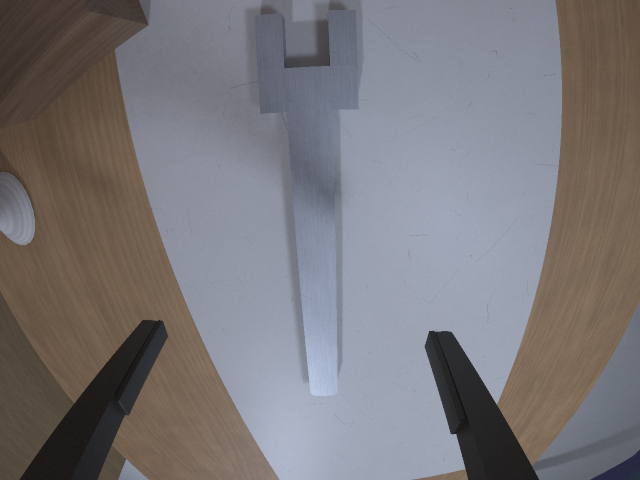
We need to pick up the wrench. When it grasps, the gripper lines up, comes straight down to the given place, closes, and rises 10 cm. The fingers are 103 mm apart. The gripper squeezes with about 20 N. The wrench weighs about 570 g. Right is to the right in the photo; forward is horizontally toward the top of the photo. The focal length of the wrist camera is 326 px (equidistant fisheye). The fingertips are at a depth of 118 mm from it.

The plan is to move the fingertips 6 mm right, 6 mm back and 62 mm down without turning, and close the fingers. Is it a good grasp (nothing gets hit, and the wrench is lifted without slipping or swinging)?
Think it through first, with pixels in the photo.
Open fingertips: [221, 263] and [407, 268]
Their height above the table: 16 mm
Way in: clear.
Between the pads: nothing. They close 4 mm short of it.
Answer: No.

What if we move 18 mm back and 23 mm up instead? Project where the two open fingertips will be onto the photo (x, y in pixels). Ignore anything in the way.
[159, 400] and [429, 413]

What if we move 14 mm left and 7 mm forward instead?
[131, 311] and [393, 326]

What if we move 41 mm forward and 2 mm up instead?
[135, 239] and [450, 247]
